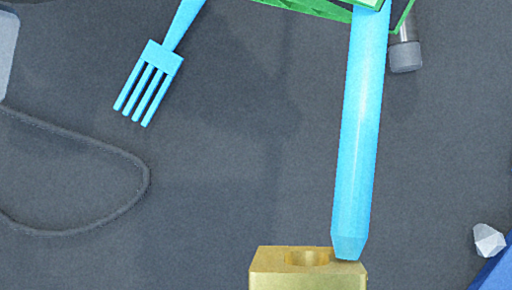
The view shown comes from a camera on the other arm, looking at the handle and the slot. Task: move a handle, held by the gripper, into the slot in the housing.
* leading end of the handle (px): (347, 256)
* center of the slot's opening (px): (306, 258)
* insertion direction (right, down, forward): [-0.01, 1.00, 0.02]
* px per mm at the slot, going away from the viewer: 1.1
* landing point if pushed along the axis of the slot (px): (347, 259)
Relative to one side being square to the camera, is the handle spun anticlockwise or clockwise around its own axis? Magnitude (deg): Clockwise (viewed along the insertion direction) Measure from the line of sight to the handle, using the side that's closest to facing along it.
0.7° clockwise
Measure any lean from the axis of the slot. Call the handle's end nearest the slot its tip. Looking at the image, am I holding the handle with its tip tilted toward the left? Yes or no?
Yes
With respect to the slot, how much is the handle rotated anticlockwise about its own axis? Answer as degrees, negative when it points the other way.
-7.0
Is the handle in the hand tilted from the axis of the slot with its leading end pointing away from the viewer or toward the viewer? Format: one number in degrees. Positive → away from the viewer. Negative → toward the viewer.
-3.2
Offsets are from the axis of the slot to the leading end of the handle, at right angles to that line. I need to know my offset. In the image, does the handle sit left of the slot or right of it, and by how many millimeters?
Right of it, 7.0 mm
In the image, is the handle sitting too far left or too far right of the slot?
Right
